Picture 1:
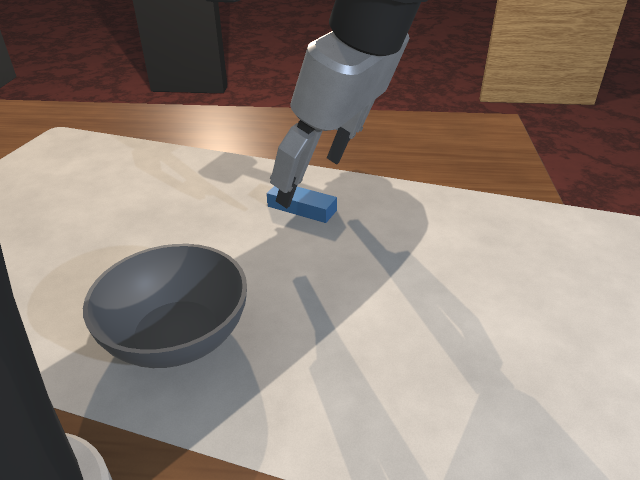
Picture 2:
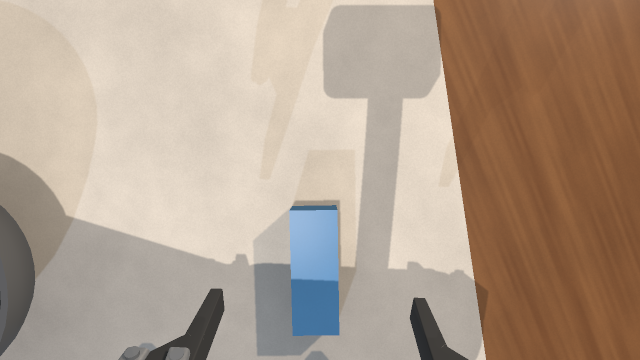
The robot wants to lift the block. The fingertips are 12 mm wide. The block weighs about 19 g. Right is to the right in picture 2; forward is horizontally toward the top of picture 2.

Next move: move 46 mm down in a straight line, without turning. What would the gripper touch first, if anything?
The table
